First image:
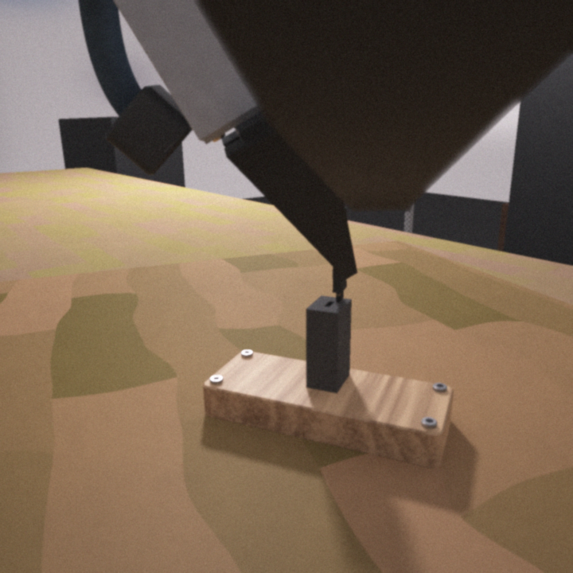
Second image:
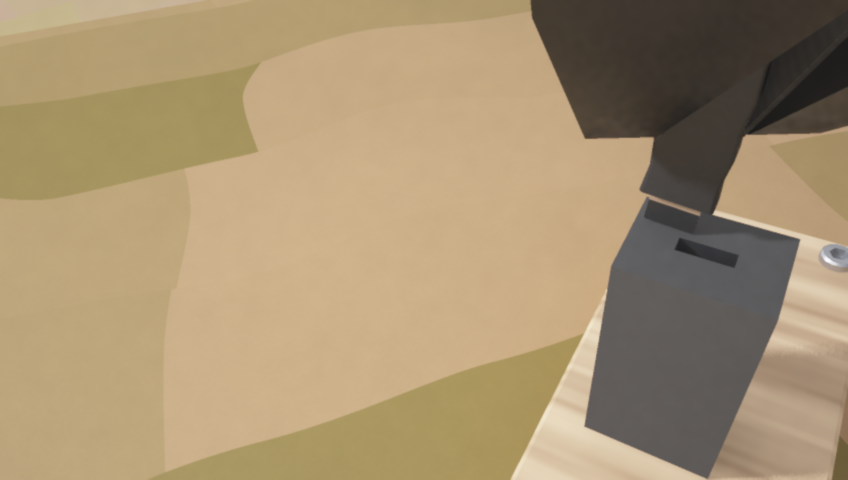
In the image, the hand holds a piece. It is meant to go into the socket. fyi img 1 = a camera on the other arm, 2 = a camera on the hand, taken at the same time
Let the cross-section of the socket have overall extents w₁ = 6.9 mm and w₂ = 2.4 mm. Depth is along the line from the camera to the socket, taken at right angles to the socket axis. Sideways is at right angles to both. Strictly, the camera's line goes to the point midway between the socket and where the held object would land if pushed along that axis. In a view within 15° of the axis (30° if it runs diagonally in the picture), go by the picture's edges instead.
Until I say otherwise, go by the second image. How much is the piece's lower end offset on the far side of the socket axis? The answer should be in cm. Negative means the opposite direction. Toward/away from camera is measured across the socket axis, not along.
0.34
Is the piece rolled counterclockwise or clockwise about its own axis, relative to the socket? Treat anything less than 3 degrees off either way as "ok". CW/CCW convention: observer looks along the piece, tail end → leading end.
ok
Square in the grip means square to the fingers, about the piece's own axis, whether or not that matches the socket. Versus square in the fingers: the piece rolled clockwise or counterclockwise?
clockwise
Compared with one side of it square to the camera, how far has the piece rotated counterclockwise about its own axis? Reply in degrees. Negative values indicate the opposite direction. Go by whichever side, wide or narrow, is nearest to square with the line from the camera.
-4
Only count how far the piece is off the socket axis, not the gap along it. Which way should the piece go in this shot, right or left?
It should go right.
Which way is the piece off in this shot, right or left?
It's off to the left.
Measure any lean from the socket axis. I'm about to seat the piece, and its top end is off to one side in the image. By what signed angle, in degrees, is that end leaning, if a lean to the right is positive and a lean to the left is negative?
4°
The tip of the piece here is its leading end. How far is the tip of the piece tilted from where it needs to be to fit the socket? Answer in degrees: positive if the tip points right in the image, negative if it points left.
-4°
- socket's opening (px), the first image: (329, 303)
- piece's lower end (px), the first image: (339, 300)
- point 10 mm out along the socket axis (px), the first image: (329, 281)
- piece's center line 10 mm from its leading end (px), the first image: (339, 278)
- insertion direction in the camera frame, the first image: [0.01, 0.95, 0.30]
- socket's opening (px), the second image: (706, 252)
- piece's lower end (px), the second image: (669, 222)
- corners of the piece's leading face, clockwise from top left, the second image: (647, 210), (695, 227), (692, 234), (643, 217)
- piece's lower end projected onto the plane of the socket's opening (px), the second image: (668, 224)
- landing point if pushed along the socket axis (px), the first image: (339, 300)
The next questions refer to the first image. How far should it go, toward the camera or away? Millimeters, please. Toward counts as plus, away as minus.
+4.1 mm
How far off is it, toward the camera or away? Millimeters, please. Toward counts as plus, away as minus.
-4.1 mm
